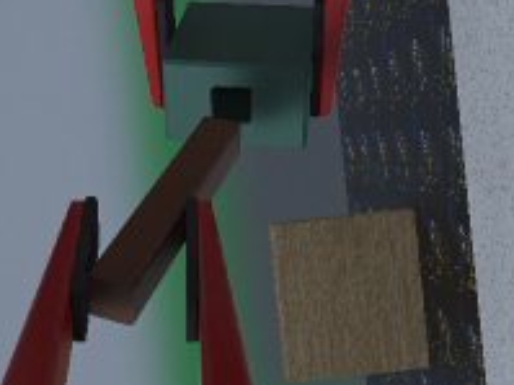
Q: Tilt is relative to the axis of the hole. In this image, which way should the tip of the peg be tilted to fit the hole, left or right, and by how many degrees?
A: Left, 11 degrees
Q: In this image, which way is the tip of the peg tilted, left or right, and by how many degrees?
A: Right, 11 degrees
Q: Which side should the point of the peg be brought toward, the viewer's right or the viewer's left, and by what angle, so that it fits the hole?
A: The viewer's left, 11°
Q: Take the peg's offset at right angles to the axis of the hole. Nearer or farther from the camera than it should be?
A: farther
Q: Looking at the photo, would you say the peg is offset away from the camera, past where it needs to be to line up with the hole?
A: Yes
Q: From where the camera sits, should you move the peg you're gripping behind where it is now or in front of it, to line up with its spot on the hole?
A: In front
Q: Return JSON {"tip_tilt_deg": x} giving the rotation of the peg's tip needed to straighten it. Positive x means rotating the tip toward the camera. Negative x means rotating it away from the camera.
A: {"tip_tilt_deg": -4}
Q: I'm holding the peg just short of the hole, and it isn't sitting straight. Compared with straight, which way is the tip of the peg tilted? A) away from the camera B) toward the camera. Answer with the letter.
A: B
